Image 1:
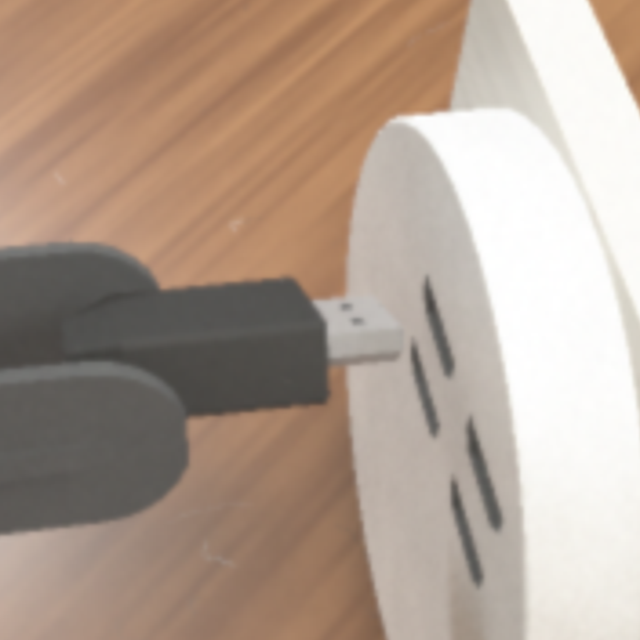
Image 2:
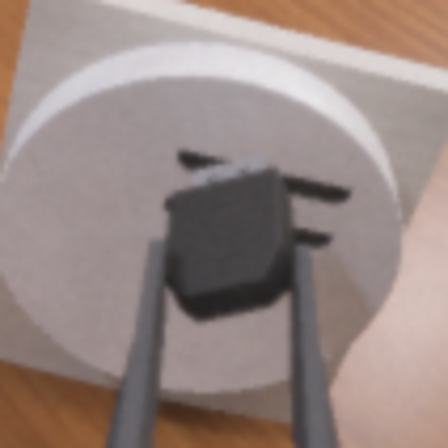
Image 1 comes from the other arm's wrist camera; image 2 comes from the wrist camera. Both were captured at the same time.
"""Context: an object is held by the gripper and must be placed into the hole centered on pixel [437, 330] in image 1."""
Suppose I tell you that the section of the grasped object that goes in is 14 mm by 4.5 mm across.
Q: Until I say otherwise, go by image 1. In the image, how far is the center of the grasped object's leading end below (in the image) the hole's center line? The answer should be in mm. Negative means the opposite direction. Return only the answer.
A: -1
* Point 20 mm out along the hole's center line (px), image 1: x=272, y=347

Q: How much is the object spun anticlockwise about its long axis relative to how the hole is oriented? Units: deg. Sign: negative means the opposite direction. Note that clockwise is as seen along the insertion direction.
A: 34
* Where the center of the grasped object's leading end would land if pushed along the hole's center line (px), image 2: x=233, y=150
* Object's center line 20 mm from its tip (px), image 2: x=230, y=235

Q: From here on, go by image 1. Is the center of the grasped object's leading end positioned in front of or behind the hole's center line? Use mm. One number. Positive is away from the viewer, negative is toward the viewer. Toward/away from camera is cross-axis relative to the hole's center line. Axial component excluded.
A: -6
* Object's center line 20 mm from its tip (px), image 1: x=217, y=346
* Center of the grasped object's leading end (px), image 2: x=232, y=171
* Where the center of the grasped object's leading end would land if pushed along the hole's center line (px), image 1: x=449, y=322

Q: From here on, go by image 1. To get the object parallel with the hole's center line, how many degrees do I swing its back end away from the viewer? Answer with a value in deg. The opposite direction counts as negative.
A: 0
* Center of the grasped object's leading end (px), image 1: x=388, y=329
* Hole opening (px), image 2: x=212, y=166
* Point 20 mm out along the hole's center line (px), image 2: x=207, y=228

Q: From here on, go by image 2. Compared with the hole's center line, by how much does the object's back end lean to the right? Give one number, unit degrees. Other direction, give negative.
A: 0
